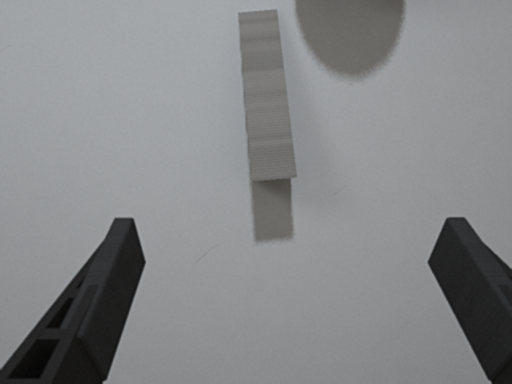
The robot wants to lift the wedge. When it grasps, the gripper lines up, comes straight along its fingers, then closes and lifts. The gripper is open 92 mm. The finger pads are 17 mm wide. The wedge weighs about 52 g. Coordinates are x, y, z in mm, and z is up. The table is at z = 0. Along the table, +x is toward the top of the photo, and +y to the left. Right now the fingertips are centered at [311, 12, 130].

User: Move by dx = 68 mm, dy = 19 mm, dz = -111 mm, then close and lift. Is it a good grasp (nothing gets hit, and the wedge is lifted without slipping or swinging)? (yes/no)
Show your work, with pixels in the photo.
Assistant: Open fingertips: [168, 102] and [316, 102]
Their height above the table: 19 mm
Way in: clear.
The fingers overlap it by 16 mm from their tips.
Width at the pads: 25 mm
Once gripped, the pads press on it head-on.
Weight: about 52 g
Center of mass: [267, 117]
The pads can hold that.
Answer: yes
